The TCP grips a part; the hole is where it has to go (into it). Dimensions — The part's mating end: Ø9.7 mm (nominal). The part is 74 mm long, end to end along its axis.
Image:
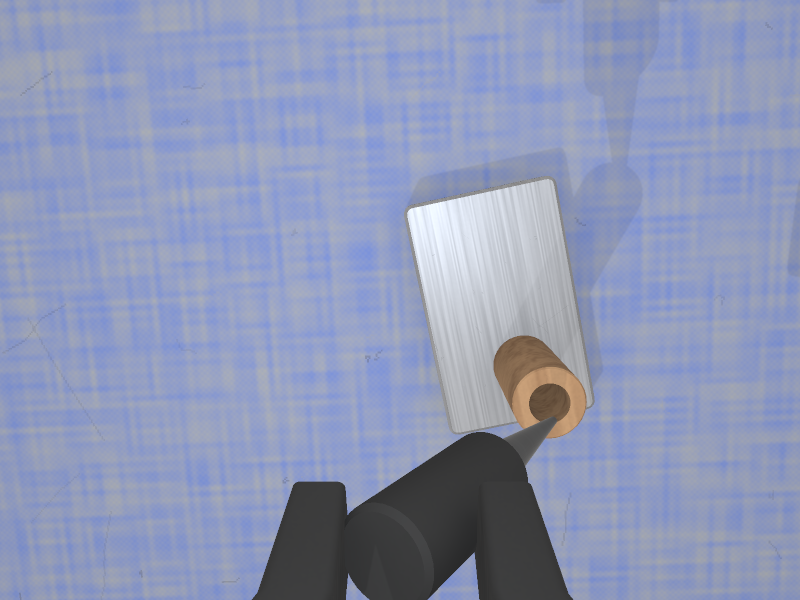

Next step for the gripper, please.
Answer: Swing the part's tail end 31.6° right, pivoting on its leading end. Move the part 3.0 mm toward the top of the picture. Then push it straight in.

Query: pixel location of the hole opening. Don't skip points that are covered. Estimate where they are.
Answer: (549, 403)

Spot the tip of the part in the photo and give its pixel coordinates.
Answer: (553, 420)

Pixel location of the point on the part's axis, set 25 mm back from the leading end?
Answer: (512, 453)

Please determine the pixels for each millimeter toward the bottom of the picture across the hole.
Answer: 3.9

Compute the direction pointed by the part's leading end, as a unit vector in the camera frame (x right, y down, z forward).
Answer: [0.54, -0.13, 0.83]

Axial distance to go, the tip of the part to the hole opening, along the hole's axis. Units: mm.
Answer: 4.0 mm

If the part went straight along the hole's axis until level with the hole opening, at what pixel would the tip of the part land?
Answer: (549, 415)

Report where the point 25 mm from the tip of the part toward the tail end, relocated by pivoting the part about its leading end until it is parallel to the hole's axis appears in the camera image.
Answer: (579, 460)

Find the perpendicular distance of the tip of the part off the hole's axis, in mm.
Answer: 3.0
